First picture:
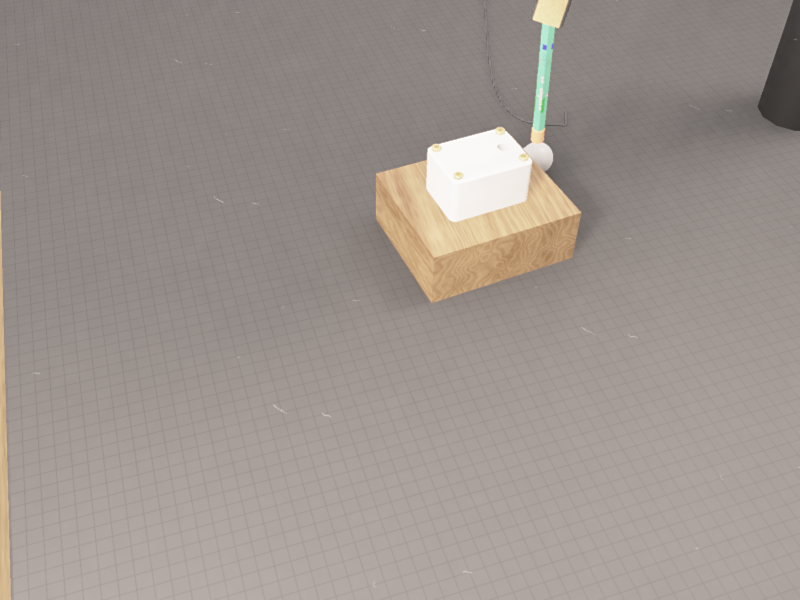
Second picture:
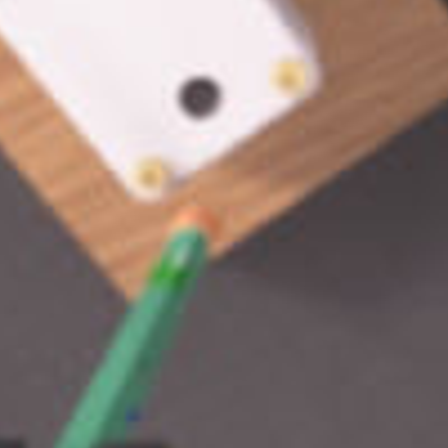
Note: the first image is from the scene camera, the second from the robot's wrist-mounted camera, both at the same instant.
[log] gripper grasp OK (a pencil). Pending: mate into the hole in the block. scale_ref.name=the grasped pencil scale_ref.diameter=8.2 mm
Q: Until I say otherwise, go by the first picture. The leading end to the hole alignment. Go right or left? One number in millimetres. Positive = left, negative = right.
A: 21.5
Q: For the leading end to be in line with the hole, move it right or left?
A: left
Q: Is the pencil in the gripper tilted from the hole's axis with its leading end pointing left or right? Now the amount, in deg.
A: right, 2°
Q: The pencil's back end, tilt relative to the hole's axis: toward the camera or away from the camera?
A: toward
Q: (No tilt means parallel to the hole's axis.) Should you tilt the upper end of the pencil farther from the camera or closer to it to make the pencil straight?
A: farther
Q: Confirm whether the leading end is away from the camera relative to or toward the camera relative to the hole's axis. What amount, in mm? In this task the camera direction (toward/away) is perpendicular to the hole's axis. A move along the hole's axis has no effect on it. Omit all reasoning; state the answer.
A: toward, 0.9 mm
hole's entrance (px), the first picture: (503, 147)
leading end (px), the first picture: (537, 140)
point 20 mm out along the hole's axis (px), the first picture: (506, 121)
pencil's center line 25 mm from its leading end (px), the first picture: (540, 111)
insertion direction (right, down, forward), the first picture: [-0.01, 0.70, 0.71]
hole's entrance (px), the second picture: (200, 98)
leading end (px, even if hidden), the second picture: (200, 225)
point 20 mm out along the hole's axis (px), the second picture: (196, 130)
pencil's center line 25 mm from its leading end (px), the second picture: (175, 274)
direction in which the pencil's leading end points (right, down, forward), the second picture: [0.24, -0.39, 0.89]
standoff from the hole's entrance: 8.7 mm
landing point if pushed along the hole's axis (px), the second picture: (201, 208)
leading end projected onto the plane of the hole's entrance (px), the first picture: (535, 151)
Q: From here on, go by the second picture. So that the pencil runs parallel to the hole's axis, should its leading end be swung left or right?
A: left
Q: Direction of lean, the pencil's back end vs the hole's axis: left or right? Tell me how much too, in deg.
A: left, 7°
